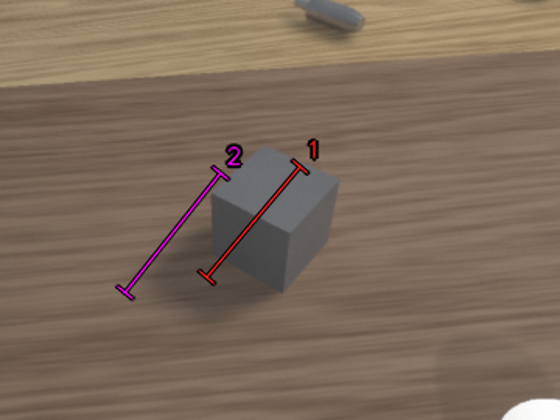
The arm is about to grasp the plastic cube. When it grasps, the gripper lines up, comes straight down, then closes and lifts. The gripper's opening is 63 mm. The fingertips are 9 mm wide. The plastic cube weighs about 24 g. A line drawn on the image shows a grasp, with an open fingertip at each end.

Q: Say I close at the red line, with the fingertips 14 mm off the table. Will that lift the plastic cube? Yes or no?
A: Yes
